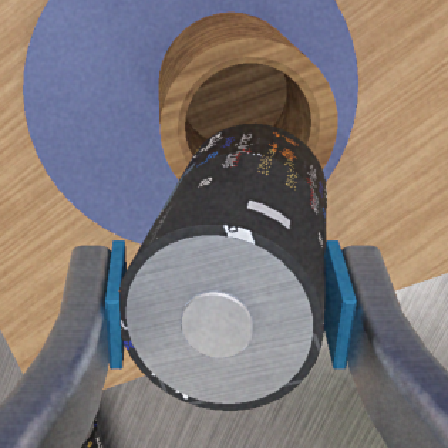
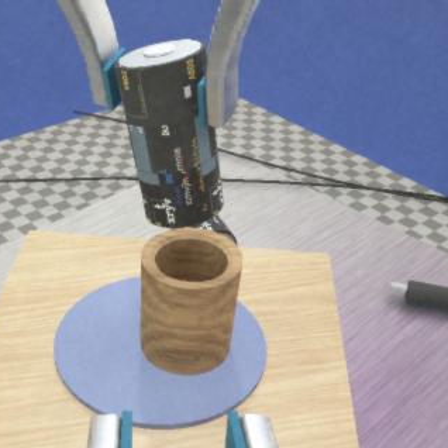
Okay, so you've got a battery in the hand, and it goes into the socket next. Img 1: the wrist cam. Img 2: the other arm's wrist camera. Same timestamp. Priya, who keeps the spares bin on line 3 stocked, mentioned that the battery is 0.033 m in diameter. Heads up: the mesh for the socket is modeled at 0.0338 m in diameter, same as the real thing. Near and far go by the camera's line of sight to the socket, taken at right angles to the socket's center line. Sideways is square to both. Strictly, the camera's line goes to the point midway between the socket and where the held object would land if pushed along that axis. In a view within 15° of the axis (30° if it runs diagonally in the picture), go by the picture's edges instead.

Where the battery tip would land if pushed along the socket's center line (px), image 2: [181, 263]
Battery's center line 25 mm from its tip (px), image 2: [175, 151]
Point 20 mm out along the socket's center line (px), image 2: [194, 218]
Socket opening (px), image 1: [249, 127]

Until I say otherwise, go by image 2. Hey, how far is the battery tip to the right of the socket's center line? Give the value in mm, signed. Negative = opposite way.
-5
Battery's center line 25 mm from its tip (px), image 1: [242, 233]
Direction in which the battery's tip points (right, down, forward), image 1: [0.19, -0.31, 0.93]
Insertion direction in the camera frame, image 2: [-0.01, 0.70, 0.71]
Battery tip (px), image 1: [254, 191]

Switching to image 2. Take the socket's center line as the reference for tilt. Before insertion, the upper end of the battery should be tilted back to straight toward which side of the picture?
Right

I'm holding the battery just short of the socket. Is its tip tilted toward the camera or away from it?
Toward the camera.

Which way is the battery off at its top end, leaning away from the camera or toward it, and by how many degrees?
Away from the camera, 5°

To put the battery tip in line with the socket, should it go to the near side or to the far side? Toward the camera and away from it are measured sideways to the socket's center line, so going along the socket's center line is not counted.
Far side

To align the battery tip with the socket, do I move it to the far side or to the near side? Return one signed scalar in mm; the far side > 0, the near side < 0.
6
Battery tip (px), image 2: [184, 209]
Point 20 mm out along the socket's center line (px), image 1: [259, 150]
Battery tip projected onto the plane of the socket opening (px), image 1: [241, 155]
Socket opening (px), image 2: [191, 256]
